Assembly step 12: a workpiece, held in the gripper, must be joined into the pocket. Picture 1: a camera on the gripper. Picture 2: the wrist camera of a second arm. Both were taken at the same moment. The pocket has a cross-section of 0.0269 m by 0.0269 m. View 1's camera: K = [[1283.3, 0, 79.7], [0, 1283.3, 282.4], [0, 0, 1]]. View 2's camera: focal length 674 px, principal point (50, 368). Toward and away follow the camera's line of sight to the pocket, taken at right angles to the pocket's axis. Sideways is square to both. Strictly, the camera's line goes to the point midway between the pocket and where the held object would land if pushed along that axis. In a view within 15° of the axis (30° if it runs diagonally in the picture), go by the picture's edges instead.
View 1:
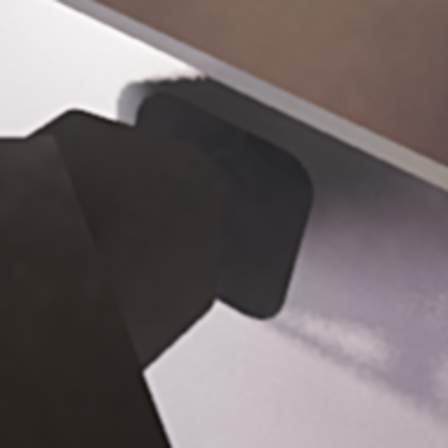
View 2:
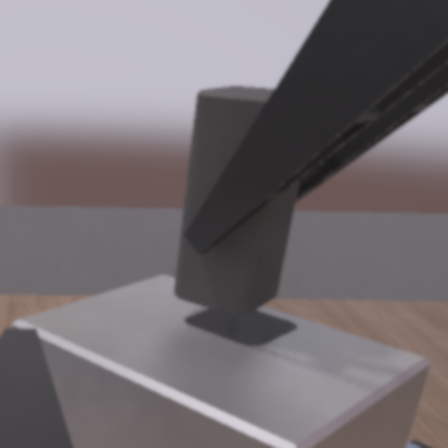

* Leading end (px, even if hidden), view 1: (139, 209)
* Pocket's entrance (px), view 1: (210, 208)
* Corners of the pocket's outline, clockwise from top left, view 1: (141, 78), (322, 168), (276, 334), (115, 243)
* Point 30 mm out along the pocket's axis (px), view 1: (67, 317)
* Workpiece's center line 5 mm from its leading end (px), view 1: (117, 227)
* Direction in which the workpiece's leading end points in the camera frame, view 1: [0.60, -0.48, 0.64]
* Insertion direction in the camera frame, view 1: [0.61, -0.46, 0.65]
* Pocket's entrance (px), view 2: (240, 323)
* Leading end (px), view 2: (225, 296)
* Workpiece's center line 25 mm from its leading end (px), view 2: (237, 214)
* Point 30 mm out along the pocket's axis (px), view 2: (256, 224)
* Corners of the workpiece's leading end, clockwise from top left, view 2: (171, 297), (208, 277), (277, 295), (244, 318)
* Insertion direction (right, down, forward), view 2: [-0.02, 0.90, 0.44]
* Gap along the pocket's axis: 0.67 cm
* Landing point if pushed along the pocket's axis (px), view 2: (222, 317)
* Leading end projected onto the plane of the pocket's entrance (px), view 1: (169, 188)

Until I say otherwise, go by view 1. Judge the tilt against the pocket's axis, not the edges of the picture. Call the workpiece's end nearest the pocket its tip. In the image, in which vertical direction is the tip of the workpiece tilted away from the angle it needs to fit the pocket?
Up

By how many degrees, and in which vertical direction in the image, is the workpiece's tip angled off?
2° up

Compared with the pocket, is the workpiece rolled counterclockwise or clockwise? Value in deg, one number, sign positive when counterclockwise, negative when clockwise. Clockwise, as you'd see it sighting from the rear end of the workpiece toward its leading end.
8

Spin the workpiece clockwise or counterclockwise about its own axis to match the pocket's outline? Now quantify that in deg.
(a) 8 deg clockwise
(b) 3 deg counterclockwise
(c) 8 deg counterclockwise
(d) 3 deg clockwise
a

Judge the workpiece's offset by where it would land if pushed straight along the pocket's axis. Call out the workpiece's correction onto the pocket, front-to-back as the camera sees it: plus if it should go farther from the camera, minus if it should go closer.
-3.7 mm

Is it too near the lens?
No

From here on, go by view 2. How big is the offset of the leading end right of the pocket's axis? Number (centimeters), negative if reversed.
-0.57

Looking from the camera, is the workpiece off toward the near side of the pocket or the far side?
Far side

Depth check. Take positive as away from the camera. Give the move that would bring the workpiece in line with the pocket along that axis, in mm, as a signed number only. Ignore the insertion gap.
-3.2
